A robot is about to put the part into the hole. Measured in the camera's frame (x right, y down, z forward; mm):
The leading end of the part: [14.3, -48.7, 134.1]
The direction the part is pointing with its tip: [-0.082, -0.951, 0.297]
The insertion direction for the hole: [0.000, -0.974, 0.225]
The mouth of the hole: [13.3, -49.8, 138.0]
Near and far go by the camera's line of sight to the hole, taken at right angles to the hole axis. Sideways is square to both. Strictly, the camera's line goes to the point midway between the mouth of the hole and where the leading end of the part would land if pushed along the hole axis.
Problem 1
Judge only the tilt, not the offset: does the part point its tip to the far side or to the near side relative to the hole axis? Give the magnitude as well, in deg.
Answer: Far side, 4 deg
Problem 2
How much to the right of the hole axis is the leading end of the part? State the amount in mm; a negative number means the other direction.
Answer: 1
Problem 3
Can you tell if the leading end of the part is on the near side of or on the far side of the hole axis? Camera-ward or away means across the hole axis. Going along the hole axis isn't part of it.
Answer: Near side
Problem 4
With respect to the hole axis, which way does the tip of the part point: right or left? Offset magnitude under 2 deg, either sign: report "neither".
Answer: Left
